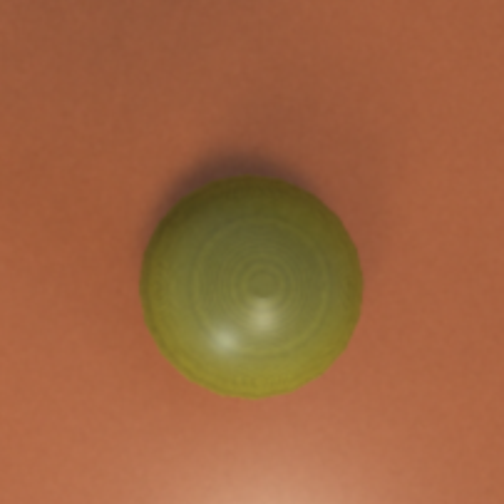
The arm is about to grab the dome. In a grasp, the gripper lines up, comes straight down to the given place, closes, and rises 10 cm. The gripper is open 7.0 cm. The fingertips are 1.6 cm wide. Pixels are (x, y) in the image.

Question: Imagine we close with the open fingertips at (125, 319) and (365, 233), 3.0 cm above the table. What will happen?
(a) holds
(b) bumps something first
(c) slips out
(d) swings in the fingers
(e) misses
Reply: c
